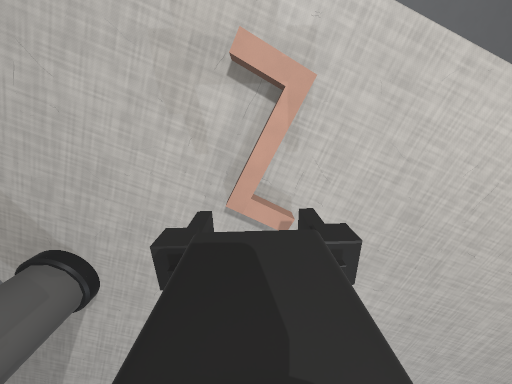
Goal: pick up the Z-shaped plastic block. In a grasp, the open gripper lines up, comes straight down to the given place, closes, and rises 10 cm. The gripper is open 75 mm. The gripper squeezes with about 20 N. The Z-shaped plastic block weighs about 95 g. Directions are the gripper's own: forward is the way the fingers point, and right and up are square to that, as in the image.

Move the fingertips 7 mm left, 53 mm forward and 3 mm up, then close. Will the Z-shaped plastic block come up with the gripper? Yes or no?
Yes

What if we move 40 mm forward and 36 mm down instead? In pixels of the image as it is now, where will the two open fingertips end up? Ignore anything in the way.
(223, 234) and (288, 232)

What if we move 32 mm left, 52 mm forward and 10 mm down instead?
(195, 210) and (260, 208)
